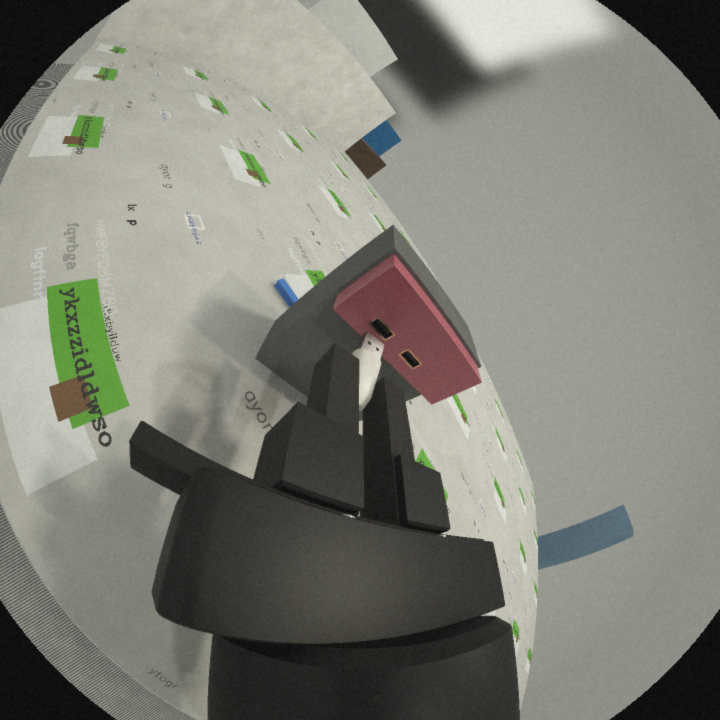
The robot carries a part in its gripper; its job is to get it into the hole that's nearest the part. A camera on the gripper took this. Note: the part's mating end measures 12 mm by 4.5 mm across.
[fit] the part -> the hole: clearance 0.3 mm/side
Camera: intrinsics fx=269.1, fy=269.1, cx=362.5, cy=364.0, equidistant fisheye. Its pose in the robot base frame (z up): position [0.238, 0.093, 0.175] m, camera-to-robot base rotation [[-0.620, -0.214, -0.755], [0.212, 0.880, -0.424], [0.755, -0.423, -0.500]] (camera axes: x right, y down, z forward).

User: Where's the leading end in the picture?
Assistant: [373, 339]

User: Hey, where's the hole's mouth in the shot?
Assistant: [381, 329]

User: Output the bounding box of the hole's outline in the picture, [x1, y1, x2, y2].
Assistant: [370, 318, 393, 339]

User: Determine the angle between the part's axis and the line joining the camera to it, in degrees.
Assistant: 48.8

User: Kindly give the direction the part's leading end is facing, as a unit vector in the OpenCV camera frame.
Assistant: [0.26, -0.77, 0.58]

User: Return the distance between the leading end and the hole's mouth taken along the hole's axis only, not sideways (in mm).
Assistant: 4.4

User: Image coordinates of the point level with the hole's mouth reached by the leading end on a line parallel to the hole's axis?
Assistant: [373, 334]

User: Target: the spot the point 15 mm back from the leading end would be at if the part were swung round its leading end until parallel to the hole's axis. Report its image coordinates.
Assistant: [371, 360]

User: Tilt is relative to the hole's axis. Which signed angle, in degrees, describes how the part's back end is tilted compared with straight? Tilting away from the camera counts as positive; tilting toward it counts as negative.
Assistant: +8.8°

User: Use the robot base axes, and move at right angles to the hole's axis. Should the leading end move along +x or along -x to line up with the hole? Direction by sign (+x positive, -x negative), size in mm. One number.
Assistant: 0.1

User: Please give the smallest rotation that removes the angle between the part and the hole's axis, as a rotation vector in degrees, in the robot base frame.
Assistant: [12, -6, 0]

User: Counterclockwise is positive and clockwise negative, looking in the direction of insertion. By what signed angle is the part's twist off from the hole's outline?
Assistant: +8.5°

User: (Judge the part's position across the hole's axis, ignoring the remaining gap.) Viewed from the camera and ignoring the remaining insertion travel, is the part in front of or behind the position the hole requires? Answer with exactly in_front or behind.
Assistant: behind

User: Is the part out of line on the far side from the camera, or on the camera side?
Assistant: On the far side from the camera, 3.7 mm.

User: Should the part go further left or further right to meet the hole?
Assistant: right

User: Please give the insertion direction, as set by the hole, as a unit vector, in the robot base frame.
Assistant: [-0.44, -0.90, 0.00]
